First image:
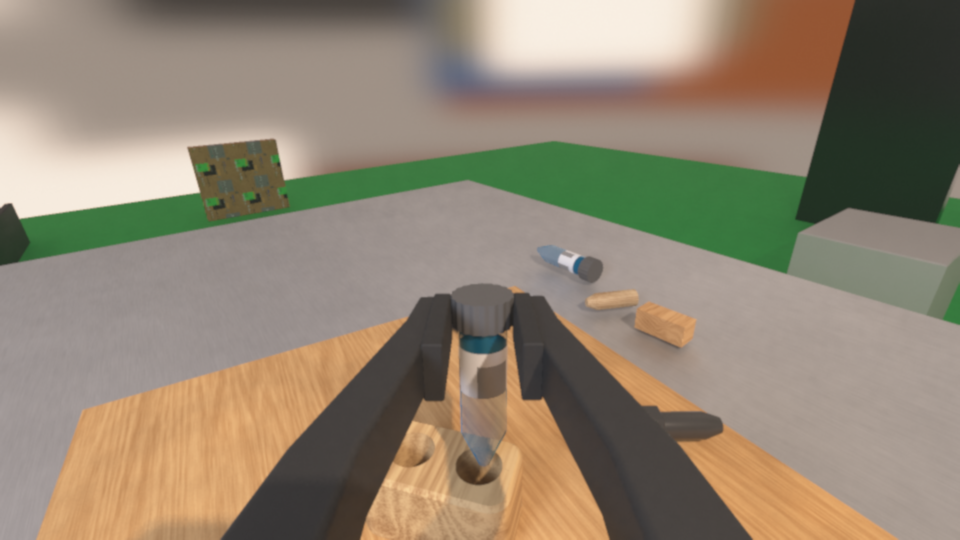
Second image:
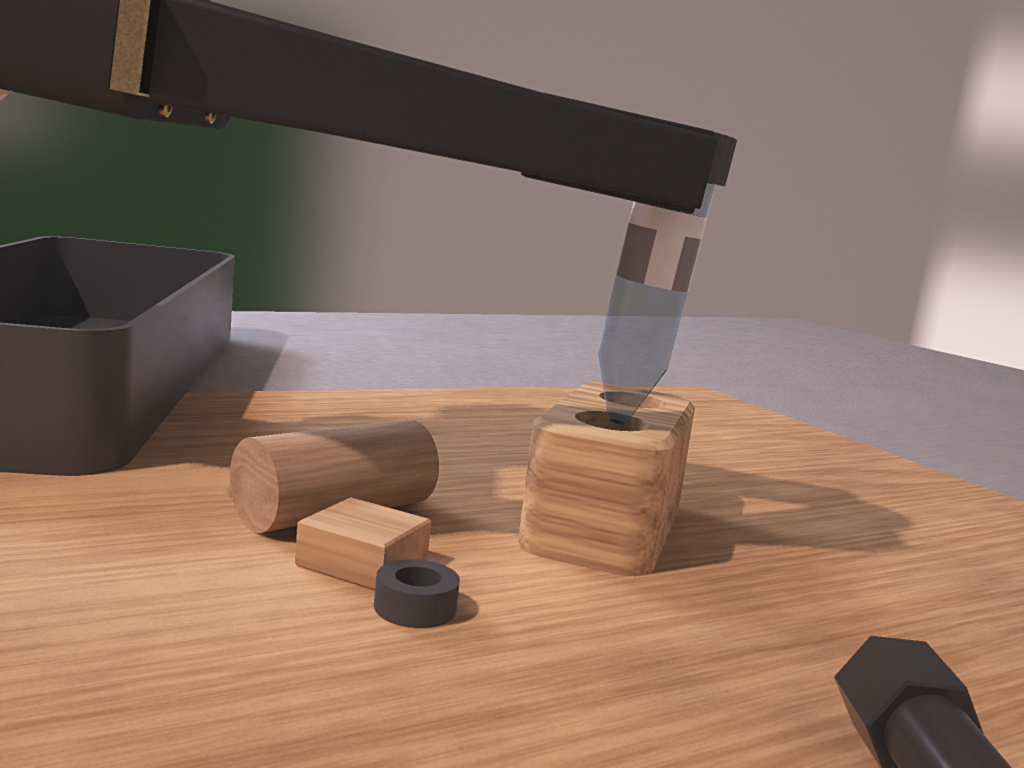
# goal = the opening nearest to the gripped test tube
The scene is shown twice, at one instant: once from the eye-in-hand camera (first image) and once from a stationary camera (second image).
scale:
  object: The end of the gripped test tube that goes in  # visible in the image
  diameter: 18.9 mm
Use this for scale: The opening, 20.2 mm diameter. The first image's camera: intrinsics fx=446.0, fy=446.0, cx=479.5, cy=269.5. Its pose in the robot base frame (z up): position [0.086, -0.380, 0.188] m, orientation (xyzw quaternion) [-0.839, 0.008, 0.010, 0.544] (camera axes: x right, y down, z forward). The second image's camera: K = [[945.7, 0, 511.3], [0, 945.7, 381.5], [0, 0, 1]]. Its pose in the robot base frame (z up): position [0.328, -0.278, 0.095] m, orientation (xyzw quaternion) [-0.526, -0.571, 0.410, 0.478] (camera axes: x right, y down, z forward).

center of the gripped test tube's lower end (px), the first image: (484, 462)
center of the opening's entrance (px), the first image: (479, 465)
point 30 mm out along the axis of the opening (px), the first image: (477, 409)
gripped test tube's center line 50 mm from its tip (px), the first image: (483, 358)
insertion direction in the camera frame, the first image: [0.03, 0.91, 0.41]
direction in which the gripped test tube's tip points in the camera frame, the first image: [0.01, 0.95, 0.32]
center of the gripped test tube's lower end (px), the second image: (617, 421)
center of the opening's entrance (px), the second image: (612, 420)
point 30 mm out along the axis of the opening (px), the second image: (627, 310)
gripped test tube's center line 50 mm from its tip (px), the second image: (663, 236)
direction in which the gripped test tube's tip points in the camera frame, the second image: [-0.21, 0.95, 0.22]
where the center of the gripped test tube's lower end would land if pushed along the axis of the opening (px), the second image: (617, 423)
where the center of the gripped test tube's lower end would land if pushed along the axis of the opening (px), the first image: (484, 463)
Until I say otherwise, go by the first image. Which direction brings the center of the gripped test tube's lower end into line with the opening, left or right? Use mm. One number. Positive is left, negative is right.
2.2
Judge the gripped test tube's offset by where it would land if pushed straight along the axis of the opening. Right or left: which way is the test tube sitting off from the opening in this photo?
right
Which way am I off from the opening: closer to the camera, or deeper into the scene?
Deeper into the scene.
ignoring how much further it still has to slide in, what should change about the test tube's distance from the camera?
make it closer
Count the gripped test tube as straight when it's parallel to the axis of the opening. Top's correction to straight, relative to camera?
5.6° toward the camera.
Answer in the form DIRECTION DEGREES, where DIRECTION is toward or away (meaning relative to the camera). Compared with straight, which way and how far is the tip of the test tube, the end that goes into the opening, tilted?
toward 5.6
